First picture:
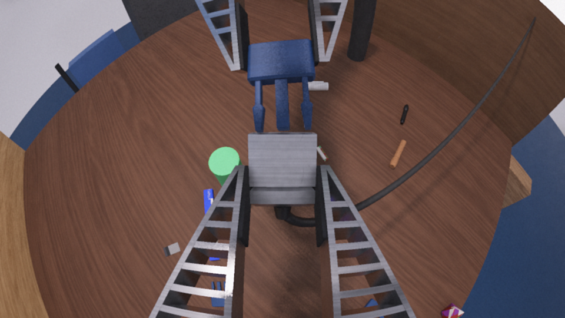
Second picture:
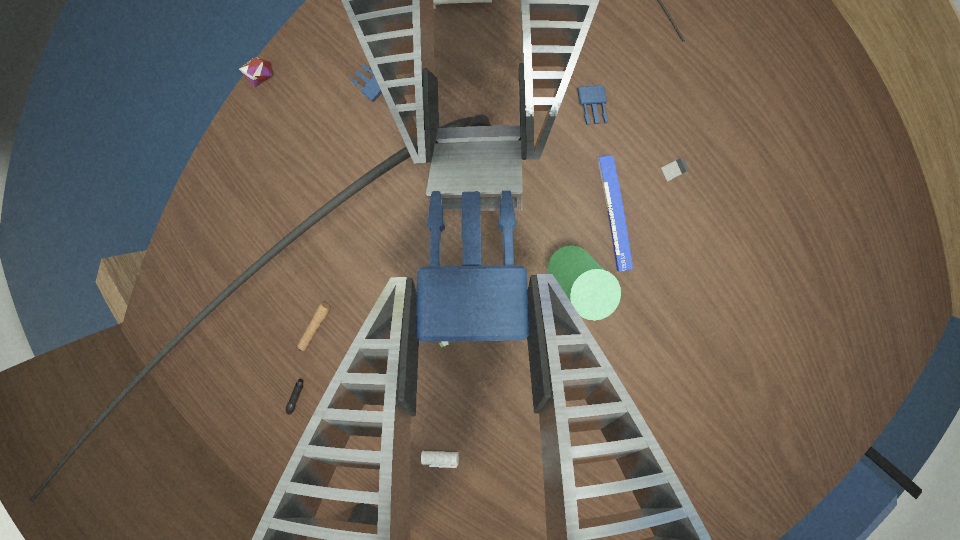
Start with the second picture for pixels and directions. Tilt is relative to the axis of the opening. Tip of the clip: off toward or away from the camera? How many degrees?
Toward, 15.2°

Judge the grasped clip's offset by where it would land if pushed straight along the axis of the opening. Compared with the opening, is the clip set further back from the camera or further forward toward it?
Further forward

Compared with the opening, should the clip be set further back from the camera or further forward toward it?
Further back

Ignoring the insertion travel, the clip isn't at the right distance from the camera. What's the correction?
Move it farther from the camera.

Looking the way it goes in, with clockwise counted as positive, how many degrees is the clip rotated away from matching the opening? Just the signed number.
+5.8

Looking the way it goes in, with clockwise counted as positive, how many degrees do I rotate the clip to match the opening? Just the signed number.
-5.8

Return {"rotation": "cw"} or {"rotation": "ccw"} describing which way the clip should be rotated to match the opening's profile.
{"rotation": "ccw"}

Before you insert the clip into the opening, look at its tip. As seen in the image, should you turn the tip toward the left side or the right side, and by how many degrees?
The right side, 4.4 degrees

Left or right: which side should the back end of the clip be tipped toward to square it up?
Left

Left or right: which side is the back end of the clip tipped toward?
Right

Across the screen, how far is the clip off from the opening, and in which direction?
1.2 mm to the left
